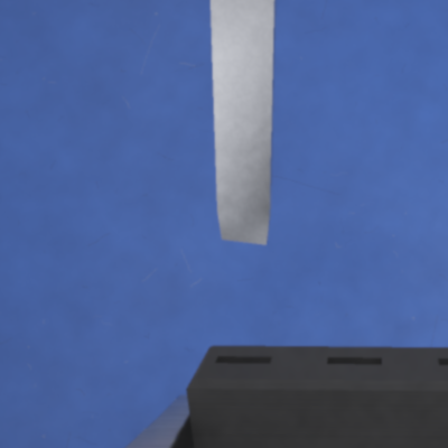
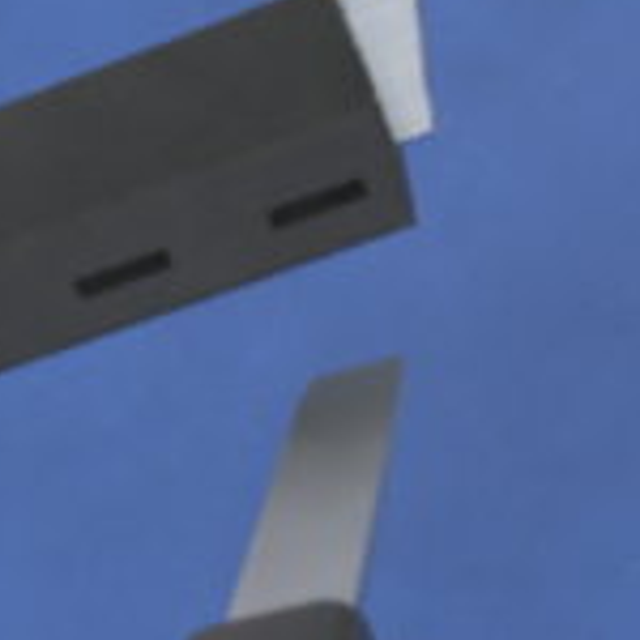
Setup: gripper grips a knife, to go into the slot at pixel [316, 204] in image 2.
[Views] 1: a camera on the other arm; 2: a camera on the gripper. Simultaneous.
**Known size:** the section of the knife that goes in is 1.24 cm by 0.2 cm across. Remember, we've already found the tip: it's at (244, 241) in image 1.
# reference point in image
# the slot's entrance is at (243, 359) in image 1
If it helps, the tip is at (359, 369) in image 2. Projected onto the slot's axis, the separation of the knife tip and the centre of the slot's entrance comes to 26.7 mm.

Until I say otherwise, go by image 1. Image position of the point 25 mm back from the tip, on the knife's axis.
(244, 143)
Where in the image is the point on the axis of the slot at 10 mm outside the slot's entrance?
(240, 323)
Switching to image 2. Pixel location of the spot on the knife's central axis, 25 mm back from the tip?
(336, 453)
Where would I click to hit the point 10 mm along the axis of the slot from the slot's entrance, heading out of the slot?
(319, 234)
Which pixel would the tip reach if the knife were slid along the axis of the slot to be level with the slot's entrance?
(349, 277)
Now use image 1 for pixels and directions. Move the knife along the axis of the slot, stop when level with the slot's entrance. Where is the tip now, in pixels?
(252, 336)
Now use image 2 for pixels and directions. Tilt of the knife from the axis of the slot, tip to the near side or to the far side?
far side
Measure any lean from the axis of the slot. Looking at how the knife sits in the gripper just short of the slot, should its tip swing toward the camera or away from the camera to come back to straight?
Its tip should swing 6.1° toward the camera.
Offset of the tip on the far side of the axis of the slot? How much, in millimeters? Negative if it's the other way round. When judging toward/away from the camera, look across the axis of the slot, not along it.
11
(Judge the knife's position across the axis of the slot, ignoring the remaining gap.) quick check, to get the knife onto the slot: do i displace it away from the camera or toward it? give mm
toward the camera, 11 mm
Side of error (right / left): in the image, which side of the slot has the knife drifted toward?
Right
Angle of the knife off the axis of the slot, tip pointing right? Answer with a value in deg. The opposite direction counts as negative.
7.9
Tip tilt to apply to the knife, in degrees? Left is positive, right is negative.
+7.9°
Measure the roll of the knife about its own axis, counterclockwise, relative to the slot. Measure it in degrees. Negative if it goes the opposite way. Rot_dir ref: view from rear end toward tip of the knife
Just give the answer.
-1.7
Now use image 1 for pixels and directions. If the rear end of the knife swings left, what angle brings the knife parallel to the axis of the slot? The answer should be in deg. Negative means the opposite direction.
3.7
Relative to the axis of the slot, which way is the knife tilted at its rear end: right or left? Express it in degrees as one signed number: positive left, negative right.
-3.7
